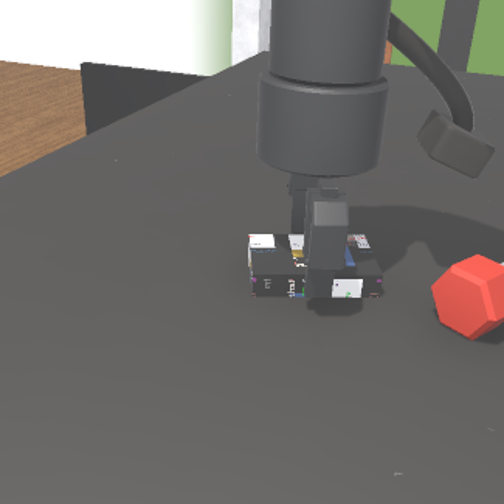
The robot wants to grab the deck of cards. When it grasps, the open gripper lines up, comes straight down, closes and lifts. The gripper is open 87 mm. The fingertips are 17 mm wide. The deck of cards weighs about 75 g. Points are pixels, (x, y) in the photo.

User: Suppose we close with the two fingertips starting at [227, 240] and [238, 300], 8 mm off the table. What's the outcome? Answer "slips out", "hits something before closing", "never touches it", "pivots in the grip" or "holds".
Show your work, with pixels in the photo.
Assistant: Way in: clear.
Between the pads: nothing. They close 2 mm to the side of it.
Answer: never touches it
